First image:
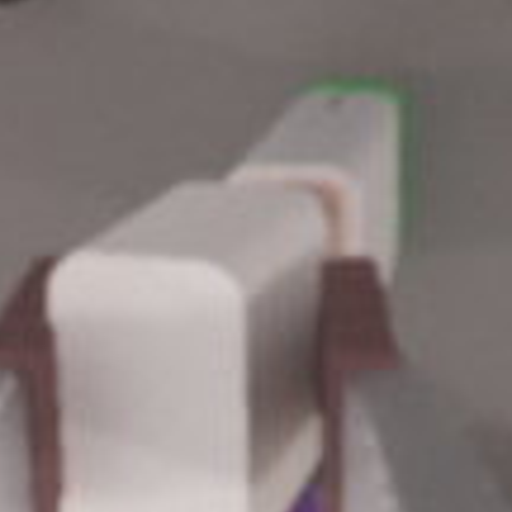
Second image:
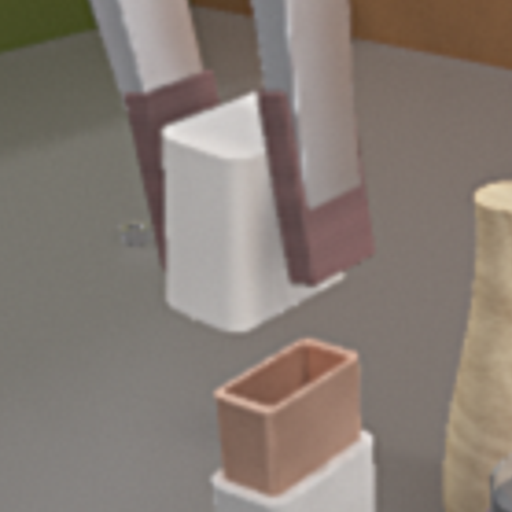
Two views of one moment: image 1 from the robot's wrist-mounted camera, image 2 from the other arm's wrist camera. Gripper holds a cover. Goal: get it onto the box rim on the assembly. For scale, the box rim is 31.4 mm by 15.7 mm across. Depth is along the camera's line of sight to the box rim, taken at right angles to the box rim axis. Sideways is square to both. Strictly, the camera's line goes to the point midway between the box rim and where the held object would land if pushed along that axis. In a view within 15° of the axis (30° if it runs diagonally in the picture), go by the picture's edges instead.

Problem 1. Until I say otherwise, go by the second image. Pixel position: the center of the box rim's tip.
(288, 374)
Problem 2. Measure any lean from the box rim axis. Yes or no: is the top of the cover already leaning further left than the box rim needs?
no
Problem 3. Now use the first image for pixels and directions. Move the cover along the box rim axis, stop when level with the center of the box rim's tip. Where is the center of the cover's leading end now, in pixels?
(274, 277)
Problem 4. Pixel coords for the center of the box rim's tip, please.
(271, 325)
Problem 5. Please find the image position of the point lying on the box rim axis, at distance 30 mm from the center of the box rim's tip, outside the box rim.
(231, 404)
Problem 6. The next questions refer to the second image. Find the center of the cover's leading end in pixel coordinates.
(258, 287)
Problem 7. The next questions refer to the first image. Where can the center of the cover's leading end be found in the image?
(246, 327)
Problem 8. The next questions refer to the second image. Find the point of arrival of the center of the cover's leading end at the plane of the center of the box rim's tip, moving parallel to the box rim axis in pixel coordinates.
(265, 386)
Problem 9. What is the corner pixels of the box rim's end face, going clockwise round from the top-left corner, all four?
(210, 394), (304, 337), (362, 354), (269, 414)
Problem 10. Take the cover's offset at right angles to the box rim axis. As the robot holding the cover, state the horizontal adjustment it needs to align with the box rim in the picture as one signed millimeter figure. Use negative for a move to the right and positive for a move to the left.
-5 mm
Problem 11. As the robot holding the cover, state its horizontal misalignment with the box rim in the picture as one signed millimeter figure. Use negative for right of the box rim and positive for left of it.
+5 mm
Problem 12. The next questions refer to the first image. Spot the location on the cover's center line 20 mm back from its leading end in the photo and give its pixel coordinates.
(193, 383)
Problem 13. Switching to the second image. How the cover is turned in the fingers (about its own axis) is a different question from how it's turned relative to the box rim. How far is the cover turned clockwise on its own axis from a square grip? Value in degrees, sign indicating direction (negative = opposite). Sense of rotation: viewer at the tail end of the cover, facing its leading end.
0
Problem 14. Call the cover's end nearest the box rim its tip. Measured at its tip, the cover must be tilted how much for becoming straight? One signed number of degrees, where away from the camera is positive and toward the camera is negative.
-4°
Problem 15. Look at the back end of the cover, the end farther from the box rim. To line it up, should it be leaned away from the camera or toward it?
Away
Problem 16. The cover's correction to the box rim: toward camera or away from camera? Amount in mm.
Away from camera, 5 mm.
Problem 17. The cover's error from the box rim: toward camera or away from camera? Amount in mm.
Toward camera, 5 mm.
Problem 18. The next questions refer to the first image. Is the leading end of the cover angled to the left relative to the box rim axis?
No
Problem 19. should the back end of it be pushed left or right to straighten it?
right
